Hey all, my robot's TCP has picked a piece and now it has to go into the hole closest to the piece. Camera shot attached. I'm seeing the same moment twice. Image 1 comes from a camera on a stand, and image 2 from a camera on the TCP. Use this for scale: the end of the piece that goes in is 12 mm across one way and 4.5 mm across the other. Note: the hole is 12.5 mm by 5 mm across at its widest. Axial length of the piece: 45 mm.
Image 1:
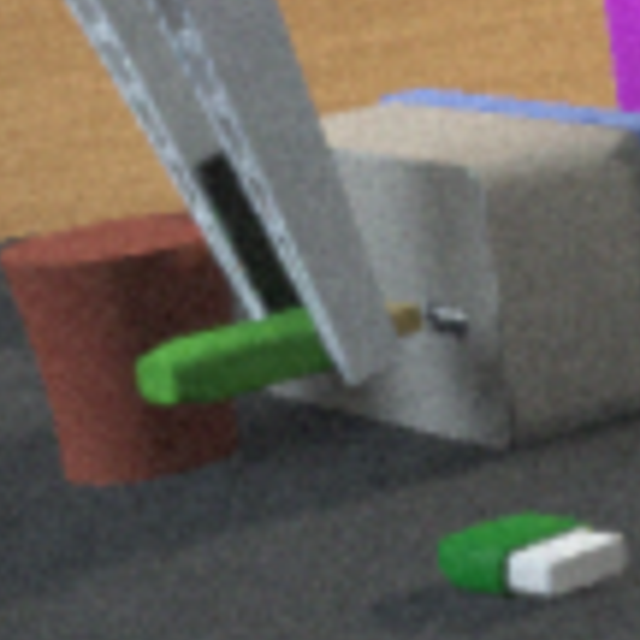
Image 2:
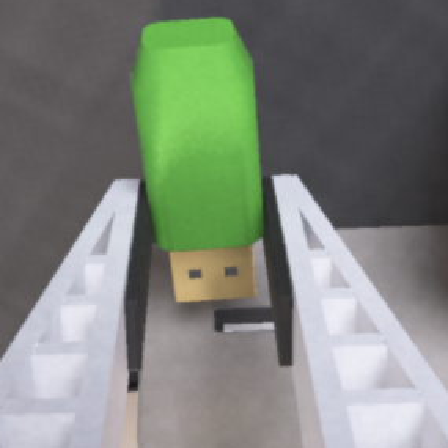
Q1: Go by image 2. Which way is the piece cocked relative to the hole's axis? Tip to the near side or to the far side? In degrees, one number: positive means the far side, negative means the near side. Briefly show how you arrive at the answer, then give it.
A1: If it were straight, the piece would be seen about 46° from end-on
It's seen about 46° from end-on
Its tail end leans 46 - 46 = 0°
So: 0
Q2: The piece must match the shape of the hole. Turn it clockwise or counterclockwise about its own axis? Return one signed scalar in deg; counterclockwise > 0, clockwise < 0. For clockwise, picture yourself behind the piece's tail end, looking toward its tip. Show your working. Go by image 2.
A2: Across its tip, its midline runs from (176, 293) to (255, 287)
Matched to the hole, that would run from (176, 292) to (255, 287)
So it's rolled about 0°
So: 0
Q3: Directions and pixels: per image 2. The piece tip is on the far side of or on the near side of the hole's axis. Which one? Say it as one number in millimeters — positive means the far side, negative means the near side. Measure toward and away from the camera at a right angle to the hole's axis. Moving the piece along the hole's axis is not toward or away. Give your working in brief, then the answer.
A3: Image 2: tip at (215, 290), hole at (253, 319)
Image 1: tip at (403, 314), hole at (446, 320)
Let g be the gap along the axis, d the offset away from image 2's camera, and s the offset to the right in image 2
s ≈ -5.7 mm
In image 2 it looks 4.4 mm out along the axis: 0.7 g + 0.71 d + 0.02 s = 4.4
In image 1 it looks -2.7 mm across the axis (down is positive): 0.97 d - 0.23 s = -2.7
Solving: g = 10.6 mm, d = -4.1 mm
So: -4.1
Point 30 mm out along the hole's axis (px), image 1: (284, 362)
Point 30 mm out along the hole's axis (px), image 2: (251, 170)
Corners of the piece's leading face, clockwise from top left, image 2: (176, 282), (255, 276), (256, 297), (176, 303)
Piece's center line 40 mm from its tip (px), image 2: (191, 65)
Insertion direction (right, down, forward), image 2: [0.02, 0.78, 0.62]
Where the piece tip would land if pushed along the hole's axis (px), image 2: (218, 339)
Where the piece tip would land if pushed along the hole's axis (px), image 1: (460, 300)
